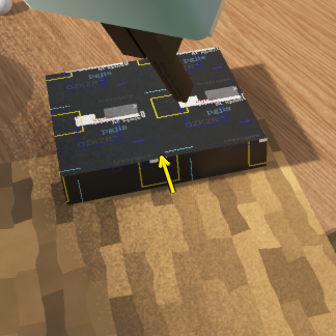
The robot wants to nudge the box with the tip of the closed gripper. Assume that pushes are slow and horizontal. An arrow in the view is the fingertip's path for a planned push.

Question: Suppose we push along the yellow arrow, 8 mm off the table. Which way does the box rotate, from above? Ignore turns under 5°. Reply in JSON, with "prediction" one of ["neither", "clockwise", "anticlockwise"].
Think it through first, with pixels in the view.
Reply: The push goes from [173, 191] to [161, 157].
In the view, it goes mostly up.
The center of mass is at [150, 118]. Projected to the push's height, it's at [150, 124].
The push's line passes through the center of mass.
Pushing up, through the center of mass, slides it with almost no turn.
Answer: {"prediction": "neither"}
